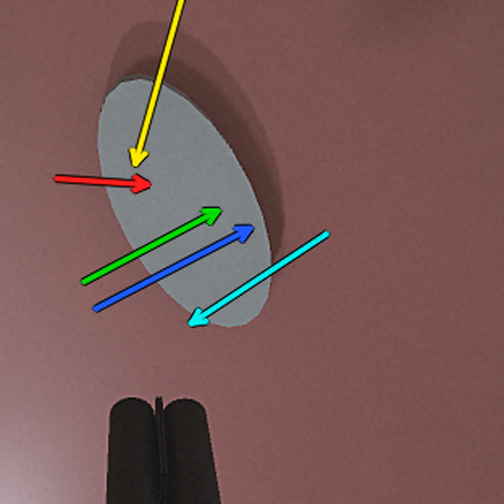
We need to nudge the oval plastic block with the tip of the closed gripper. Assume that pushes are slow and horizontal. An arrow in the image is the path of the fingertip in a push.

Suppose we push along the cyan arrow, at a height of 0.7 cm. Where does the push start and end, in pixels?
From [326, 234] to [191, 323]

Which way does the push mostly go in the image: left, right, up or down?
left

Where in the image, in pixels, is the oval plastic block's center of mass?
[186, 206]

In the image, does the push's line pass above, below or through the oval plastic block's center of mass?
Below it

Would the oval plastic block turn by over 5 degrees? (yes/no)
yes
